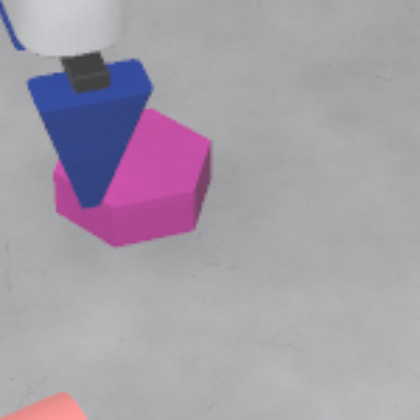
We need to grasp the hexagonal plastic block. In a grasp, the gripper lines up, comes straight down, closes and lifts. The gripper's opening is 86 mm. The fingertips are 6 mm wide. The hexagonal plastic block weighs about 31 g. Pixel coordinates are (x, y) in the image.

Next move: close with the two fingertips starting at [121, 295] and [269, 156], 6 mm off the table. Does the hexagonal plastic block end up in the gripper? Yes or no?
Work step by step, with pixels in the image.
Way in: clear.
The fingers overlap it by 12 mm from their tips.
They only catch its edge, so the first finger pushes it aside.
Answer: No
